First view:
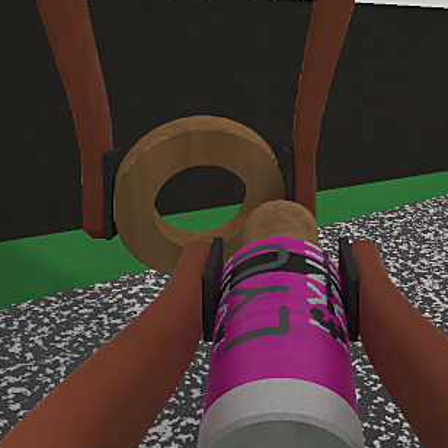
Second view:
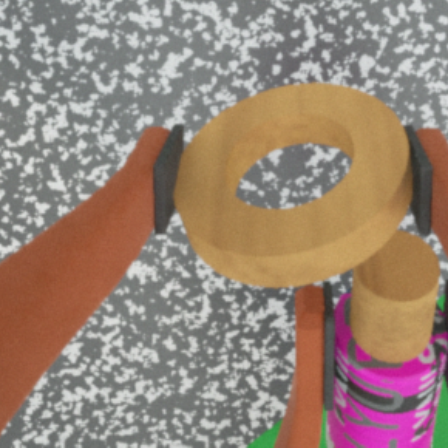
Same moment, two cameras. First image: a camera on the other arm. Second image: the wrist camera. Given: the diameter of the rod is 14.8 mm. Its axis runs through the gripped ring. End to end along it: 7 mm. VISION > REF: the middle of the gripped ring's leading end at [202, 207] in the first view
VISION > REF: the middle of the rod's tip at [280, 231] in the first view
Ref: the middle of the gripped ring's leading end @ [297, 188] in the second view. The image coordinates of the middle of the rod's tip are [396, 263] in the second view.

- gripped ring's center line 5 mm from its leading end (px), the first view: [200, 196]
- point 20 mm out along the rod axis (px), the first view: [280, 181]
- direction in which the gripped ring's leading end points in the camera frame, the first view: [0.21, 0.39, -0.90]
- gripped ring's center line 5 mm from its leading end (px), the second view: [291, 166]
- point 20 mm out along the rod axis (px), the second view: [406, 178]
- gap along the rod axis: 14.4 mm
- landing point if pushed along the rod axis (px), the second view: [296, 247]
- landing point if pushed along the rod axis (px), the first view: [195, 246]
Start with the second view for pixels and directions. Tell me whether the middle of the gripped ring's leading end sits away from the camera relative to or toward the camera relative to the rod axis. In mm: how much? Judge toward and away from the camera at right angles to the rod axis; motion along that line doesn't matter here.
away, 1.4 mm
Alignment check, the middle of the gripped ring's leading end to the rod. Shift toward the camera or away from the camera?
toward
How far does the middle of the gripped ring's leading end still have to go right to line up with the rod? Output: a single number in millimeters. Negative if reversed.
17.5
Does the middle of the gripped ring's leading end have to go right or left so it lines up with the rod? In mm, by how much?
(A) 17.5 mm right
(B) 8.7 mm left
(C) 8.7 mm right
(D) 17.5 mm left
A
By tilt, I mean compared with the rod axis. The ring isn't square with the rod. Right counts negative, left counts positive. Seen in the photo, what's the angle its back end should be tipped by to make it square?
-12°
